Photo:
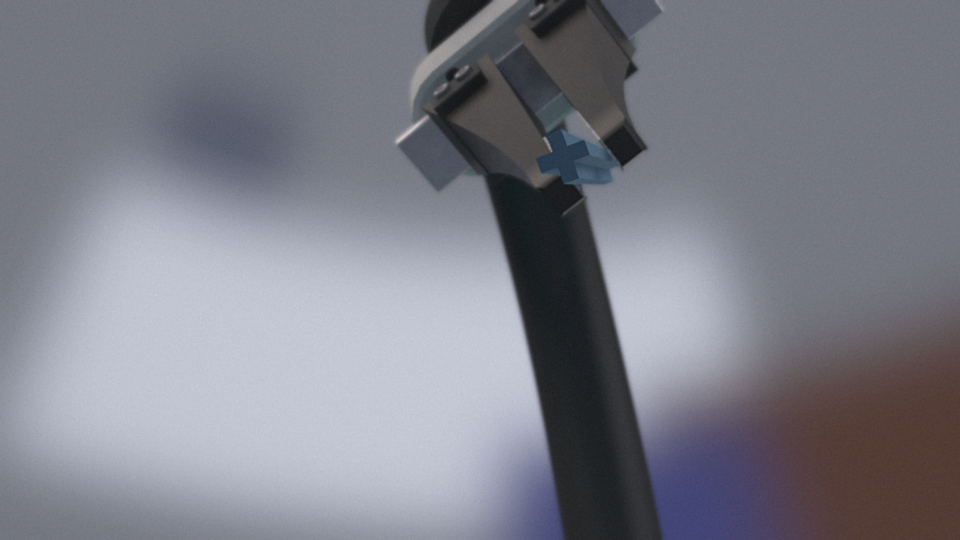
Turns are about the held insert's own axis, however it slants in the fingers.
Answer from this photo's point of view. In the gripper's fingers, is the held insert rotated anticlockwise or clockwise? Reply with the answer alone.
clockwise

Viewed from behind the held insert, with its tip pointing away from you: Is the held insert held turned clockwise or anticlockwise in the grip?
anticlockwise

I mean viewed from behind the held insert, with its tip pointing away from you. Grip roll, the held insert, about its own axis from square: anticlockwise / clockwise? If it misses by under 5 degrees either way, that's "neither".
anticlockwise

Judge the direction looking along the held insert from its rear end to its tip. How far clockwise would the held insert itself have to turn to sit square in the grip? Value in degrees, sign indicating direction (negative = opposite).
17.5
